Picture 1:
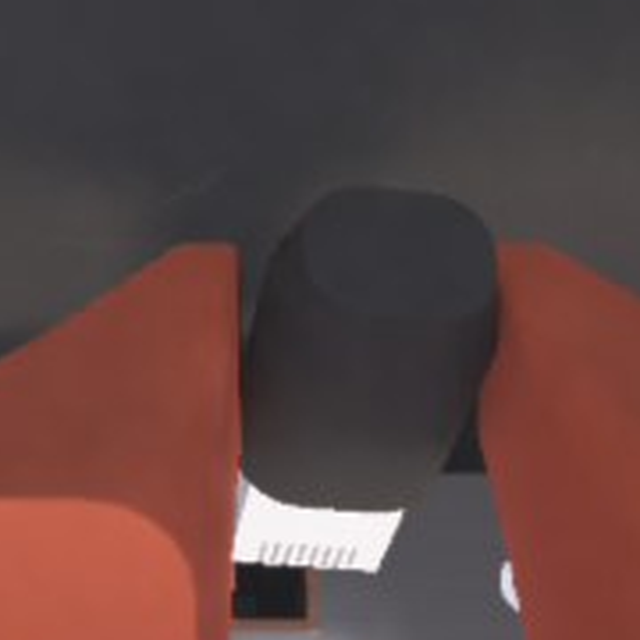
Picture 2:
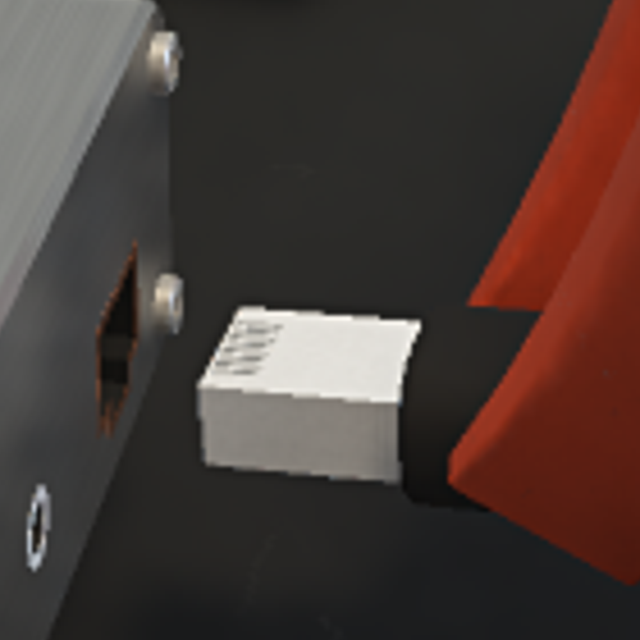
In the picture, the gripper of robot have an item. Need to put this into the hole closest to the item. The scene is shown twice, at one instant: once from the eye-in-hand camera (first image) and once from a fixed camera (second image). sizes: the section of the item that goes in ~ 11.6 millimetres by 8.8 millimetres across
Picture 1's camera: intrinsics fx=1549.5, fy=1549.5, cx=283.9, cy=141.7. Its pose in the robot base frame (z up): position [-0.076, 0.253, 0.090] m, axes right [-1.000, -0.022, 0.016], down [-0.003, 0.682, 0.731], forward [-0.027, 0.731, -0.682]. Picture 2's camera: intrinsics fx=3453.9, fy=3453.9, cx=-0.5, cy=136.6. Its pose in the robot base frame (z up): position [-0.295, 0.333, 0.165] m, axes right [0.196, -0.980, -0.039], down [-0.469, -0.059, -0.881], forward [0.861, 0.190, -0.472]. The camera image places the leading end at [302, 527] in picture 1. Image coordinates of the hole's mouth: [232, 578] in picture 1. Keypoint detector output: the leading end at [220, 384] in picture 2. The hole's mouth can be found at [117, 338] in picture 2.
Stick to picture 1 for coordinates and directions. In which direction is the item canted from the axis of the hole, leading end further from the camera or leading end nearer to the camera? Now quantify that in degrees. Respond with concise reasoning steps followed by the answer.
If it were straight, the item would be seen about 29° from end-on
It's seen about 27° from end-on
Its back end leans 29 - 27 = 2° nearer to the camera, so its leading end points further from the camera
Final answer: further, 2°
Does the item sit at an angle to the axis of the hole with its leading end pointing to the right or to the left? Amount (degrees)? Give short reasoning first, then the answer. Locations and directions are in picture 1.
Leading end at [302, 527]
30 mm back along its center line: [374, 324]
If it were straight, that would be at [340, 299]
The difference has a component of 37.2 px to the right
At about 15.33 px/mm, that's 37.2 / 15.33 = 2.4 mm
Its back end leans asin(2.4 / 30) = 5° that way, so its leading end points to the left
Final answer: left, 5°
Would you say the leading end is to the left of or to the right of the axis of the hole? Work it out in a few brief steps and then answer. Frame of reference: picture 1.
Leading end at [302, 527], hole at [232, 578]
Gap along the axis ≈ 8.9 mm
Pushed straight in, it lands at [293, 580]
Its miss has a component of 60.7 px to the right
Scale that way ≈ 11.92 px/mm
Offset = 60.7 / 11.92 = 5.1 mm
Final answer: right
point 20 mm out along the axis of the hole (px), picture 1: [246, 450]
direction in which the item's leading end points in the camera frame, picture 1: [-0.15, 0.63, 0.76]
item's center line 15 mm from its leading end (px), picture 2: [420, 402]
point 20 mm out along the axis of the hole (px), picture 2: [380, 364]
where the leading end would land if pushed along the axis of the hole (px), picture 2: [102, 372]
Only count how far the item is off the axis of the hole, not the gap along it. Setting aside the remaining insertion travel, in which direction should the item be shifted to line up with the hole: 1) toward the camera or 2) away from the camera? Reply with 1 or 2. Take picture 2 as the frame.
2
